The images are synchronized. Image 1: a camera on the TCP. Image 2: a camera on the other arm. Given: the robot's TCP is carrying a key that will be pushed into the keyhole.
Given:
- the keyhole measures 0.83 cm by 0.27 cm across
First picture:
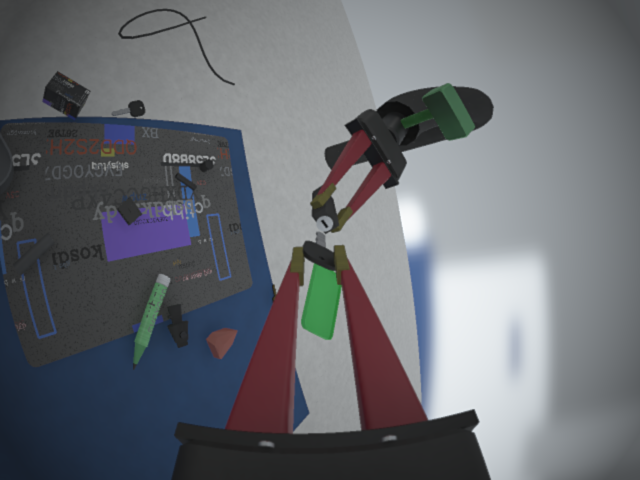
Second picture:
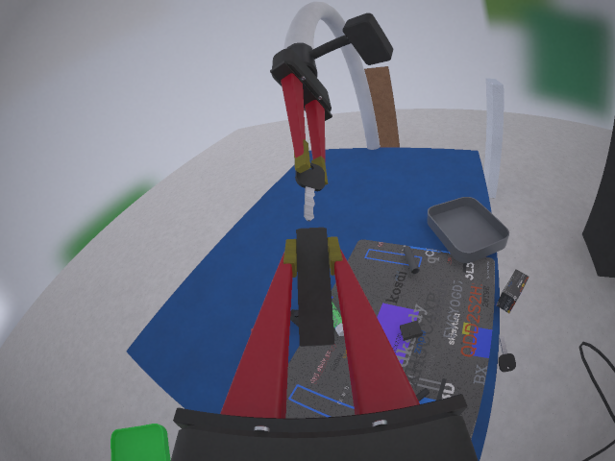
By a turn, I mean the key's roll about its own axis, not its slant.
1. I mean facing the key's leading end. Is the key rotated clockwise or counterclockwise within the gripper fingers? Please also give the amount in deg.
counterclockwise, 30°
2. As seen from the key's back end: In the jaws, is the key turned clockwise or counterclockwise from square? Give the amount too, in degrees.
clockwise, 30°
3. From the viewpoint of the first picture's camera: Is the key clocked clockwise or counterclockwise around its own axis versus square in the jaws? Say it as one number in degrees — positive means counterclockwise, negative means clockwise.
-30
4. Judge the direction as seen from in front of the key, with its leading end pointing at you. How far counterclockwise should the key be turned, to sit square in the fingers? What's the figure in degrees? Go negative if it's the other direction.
-30
